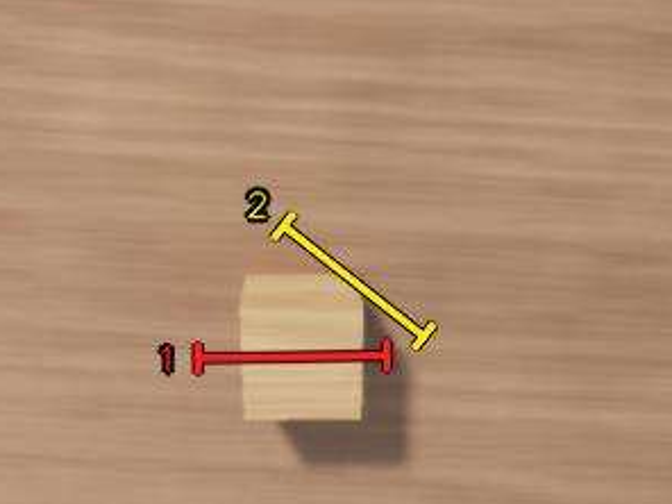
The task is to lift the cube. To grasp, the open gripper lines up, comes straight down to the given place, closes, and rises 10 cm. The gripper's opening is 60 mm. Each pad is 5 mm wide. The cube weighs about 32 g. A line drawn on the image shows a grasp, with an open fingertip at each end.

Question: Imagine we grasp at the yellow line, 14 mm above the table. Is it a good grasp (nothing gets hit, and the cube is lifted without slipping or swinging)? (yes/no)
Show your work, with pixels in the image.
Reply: Open fingertips: (283, 226) and (423, 336)
Way in: clear.
The fingers overlap it by 23 mm from their tips.
They meet a corner or a slope.
That's too steep for friction to hold.
Answer: no
